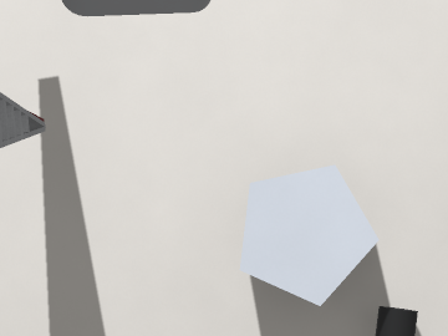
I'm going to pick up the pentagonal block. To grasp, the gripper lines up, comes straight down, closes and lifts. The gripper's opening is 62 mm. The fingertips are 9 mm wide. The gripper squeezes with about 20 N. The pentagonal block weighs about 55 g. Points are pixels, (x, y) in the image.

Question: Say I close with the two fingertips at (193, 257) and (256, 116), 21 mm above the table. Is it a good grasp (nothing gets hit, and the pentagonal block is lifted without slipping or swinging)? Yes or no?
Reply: No
